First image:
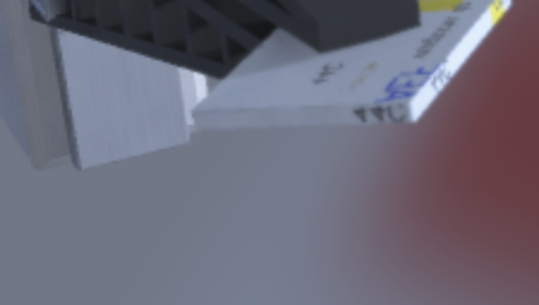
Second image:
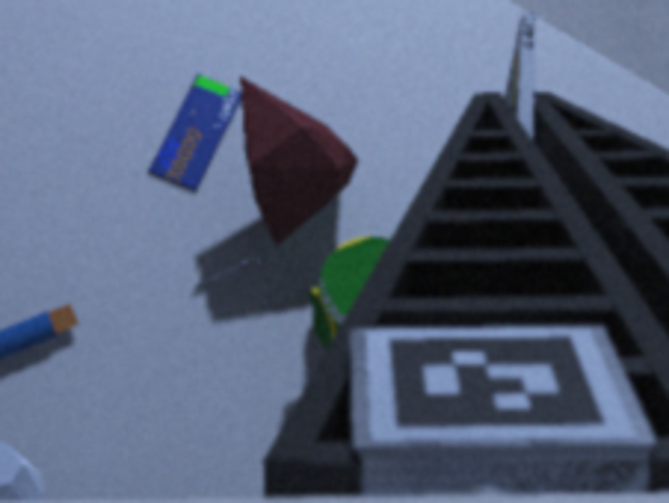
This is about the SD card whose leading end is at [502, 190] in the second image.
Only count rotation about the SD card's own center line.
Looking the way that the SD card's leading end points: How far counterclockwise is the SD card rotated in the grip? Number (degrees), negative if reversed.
-6

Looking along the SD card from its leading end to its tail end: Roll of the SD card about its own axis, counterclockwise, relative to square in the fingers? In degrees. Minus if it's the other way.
6

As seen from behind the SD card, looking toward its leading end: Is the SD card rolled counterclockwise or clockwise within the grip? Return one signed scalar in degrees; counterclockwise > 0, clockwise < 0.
-6

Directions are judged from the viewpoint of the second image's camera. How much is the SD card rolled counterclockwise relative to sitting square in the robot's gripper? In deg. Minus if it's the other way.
-6
